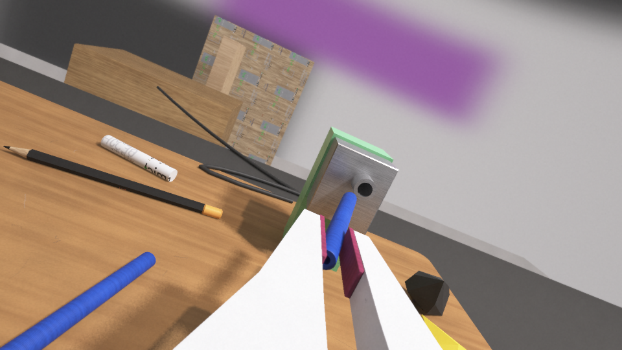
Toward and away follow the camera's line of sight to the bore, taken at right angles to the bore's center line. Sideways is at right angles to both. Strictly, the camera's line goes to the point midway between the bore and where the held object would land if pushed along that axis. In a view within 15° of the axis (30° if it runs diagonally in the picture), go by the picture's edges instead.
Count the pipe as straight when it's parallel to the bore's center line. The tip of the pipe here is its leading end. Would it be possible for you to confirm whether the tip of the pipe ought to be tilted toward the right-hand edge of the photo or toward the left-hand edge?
It ought to be tilted toward the left-hand edge.
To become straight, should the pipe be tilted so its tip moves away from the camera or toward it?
It should be tilted so its tip moves toward the camera.
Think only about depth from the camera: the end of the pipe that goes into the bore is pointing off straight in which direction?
Away from the camera
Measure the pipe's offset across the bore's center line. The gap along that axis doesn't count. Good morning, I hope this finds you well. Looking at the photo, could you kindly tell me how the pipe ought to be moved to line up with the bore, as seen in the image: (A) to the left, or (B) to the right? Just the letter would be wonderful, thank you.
B
